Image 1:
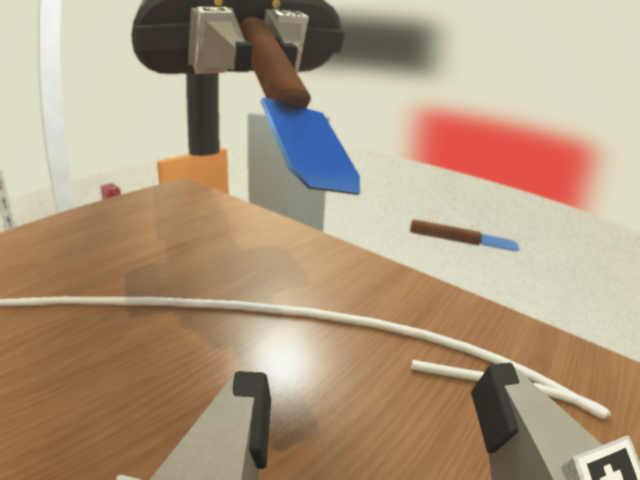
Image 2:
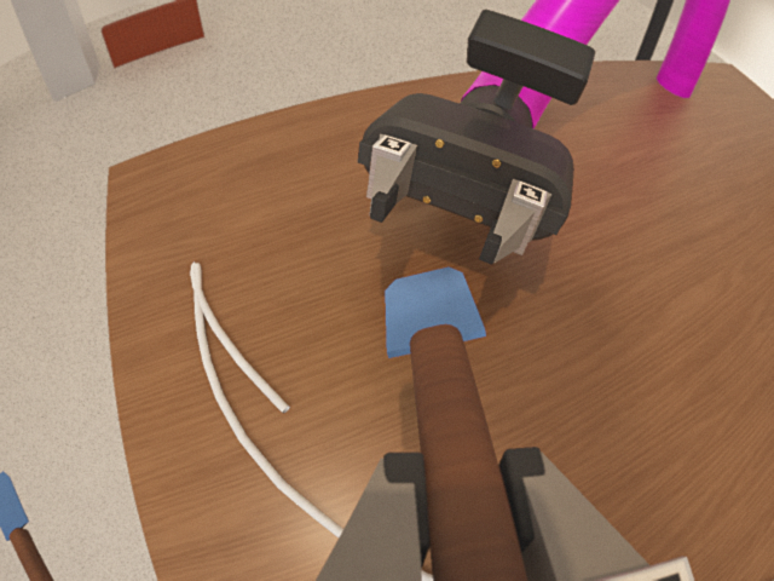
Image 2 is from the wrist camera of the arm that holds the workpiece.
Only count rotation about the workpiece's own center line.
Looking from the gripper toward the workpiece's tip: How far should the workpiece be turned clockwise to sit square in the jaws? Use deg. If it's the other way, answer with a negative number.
15.9
